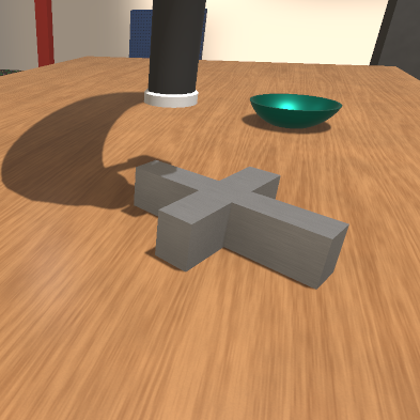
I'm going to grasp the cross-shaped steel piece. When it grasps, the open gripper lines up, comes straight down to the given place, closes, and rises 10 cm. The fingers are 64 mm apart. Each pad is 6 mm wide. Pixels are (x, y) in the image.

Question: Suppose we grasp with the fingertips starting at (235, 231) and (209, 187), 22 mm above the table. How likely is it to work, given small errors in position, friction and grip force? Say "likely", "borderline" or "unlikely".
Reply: likely
